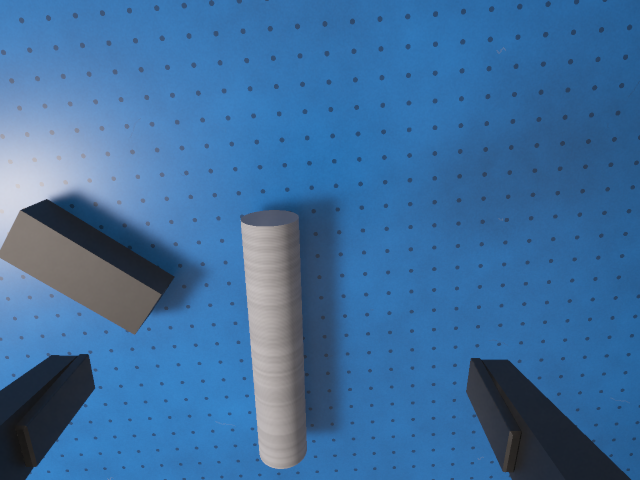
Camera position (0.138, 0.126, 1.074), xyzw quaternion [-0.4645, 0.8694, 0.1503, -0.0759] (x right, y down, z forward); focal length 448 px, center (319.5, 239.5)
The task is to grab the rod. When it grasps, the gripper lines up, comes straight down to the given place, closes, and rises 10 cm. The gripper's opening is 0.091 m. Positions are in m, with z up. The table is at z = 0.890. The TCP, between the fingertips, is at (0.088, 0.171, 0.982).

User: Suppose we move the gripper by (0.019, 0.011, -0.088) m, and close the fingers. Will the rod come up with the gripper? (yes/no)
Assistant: yes

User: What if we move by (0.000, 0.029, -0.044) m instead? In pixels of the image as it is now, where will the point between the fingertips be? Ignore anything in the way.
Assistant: (223, 334)

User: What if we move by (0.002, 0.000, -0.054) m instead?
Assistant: (291, 275)
